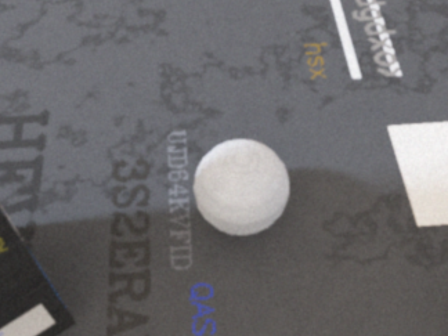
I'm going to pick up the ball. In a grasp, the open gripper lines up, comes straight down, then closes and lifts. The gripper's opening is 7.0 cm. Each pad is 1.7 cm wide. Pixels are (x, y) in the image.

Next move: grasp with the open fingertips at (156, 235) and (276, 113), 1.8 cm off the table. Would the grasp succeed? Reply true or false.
true
